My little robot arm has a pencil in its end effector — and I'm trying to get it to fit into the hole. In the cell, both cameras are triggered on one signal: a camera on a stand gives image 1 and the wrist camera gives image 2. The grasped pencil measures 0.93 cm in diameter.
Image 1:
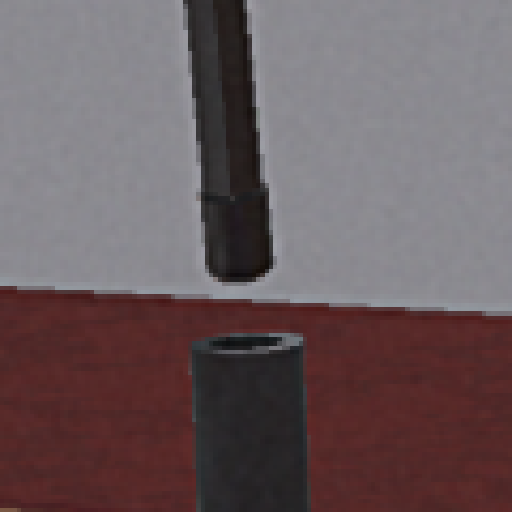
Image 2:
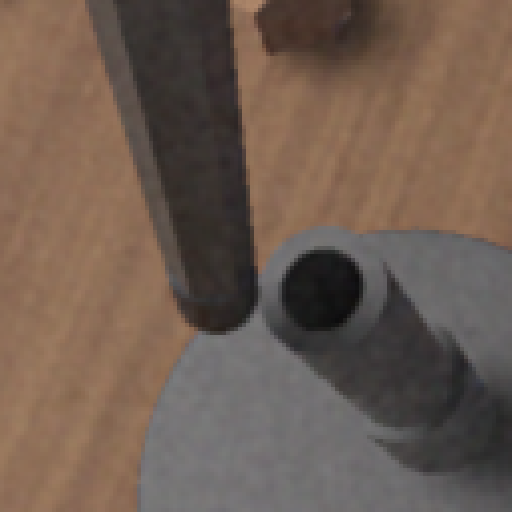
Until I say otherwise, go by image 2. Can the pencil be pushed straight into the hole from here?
No. Tilt the pencil's upper end 15.2° left, pivoting on its lower end. Move the pencil 9.9 mm right and 2.3 mm up in the image. Then guide it straight in.
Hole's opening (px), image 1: [246, 342]
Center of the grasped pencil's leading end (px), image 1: [241, 272]
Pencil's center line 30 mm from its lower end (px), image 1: [222, 68]
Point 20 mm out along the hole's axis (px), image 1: [240, 194]
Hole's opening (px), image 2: [321, 289]
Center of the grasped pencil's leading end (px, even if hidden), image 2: [217, 296]
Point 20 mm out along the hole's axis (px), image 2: [272, 234]
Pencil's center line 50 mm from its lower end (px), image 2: [179, 105]
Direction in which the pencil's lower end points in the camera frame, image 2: [0.00, 0.23, 0.97]
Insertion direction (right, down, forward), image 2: [0.26, 0.22, 0.94]
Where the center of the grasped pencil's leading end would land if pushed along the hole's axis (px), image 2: [239, 314]
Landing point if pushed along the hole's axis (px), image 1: [243, 329]
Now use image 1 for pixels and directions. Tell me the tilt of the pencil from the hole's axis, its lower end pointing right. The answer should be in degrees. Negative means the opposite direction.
2.5
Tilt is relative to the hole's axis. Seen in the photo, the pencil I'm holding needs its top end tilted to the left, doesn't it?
No
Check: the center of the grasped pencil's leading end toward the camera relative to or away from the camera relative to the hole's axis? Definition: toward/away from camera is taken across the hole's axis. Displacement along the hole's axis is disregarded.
Away
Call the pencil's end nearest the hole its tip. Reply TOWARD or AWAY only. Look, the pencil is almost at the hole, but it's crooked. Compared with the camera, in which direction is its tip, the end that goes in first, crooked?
AWAY
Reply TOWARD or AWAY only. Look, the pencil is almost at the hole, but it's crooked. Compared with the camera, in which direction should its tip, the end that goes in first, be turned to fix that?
TOWARD
